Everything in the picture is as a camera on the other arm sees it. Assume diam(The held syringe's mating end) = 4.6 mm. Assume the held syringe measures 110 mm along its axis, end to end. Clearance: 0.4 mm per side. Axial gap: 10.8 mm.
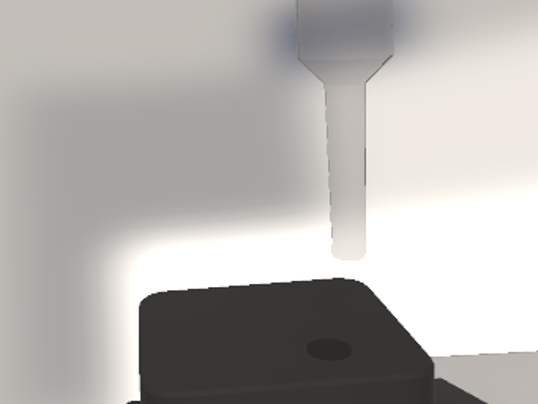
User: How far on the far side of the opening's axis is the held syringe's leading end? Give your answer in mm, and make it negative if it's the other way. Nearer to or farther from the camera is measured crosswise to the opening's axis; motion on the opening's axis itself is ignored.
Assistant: +1.1
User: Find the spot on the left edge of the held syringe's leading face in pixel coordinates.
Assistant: [332, 255]
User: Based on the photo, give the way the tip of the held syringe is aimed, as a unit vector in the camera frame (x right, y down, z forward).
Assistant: [0.04, 1.00, 0.08]
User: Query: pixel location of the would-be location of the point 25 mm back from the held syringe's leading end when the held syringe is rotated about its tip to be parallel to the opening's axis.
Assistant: [339, 38]
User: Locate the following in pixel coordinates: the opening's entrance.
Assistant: [329, 349]
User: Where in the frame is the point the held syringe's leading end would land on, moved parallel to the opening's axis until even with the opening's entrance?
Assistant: [352, 345]
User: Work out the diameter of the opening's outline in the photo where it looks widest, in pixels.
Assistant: 47 px
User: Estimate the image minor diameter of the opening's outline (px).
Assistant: 22 px
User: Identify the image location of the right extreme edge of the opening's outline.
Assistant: [353, 350]
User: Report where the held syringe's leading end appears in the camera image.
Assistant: [348, 255]
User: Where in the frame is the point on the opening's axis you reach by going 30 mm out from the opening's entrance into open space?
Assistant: [317, 92]
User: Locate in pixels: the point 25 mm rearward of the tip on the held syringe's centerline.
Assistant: [344, 38]
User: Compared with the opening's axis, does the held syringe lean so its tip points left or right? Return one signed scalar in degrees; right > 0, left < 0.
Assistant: -1.1
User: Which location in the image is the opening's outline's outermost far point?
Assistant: [328, 338]
